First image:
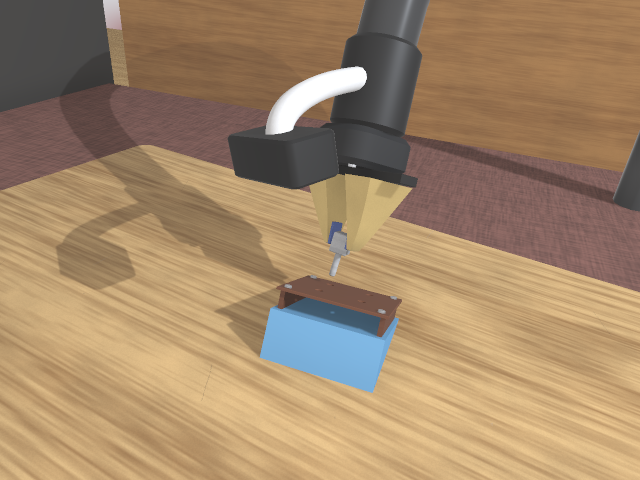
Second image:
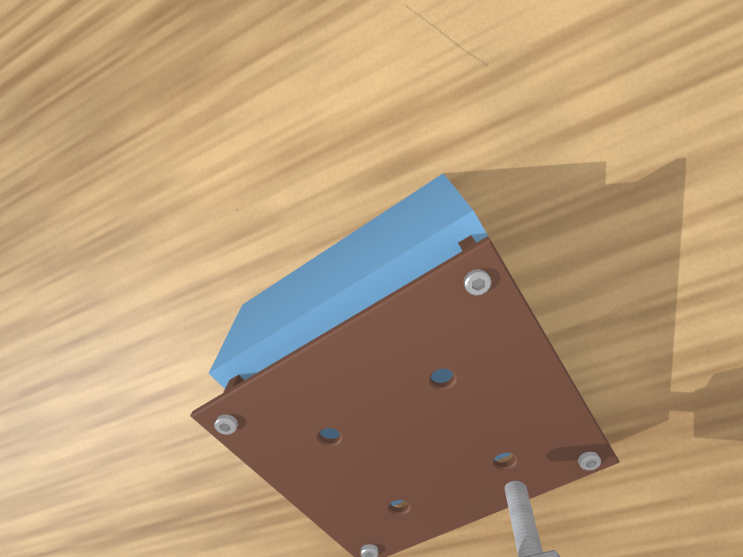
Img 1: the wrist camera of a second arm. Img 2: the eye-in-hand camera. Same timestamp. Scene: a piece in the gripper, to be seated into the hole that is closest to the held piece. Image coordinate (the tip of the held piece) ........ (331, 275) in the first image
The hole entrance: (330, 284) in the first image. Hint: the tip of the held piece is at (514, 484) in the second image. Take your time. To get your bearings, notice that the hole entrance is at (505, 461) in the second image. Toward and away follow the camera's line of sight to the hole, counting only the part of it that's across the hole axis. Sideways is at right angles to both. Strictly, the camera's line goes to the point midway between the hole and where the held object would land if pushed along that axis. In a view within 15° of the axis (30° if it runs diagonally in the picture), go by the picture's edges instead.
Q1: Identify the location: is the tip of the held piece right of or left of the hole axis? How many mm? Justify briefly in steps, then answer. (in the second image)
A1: Tip at (514, 484), hole at (505, 461)
Gap along the axis ≈ 6.3 mm
Pushed straight in, it lands at (505, 459)
Its miss has a component of 1.1 px right
Scale that way ≈ 4.58 px/mm
Offset = 1.1 / 4.58 = 0.2 mm
Answer: Right, 0.2 mm
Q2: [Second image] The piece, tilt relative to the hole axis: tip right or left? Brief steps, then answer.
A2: Tip at (514, 484)
10 mm back along its center line: (525, 533)
If it were straight, that would be at (532, 533)
The difference has a component of 6.3 px left
At about 5.52 px/mm, that's 6.3 / 5.52 = 1.1 mm
Its rear end leans asin(1.1 / 10) = 6° that way, so its tip points right
Answer: Right
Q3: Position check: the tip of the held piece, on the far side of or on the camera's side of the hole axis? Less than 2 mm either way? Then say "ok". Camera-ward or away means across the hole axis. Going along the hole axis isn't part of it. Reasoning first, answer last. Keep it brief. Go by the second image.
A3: The second image: tip at (514, 484), hole at (505, 461)
The first image: tip at (331, 275), hole at (330, 284)
Let g be the gap along the axis, d the offset away from the second image's camera, and s the offset to the right in the second image
s ≈ 0.2 mm
In the second image it looks 4.6 mm out along the axis: 0.79 g + 0.61 d = 4.6
In the first image it looks 6.1 mm out along the axis: 0.98 g + 0.16 d + 0.08 s = 6.1
Solving: g = 6.3 mm, d = -0.6 mm
Answer: ok
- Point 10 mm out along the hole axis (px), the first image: (333, 270)
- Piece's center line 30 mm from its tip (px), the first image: (344, 234)
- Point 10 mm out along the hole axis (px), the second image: (520, 504)
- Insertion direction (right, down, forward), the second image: [0.00, -0.43, 0.90]
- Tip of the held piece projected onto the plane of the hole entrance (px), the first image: (329, 284)
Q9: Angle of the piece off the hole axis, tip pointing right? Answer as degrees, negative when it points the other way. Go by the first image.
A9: -5
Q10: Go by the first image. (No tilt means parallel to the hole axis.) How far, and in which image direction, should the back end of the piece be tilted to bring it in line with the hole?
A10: 5° to the left
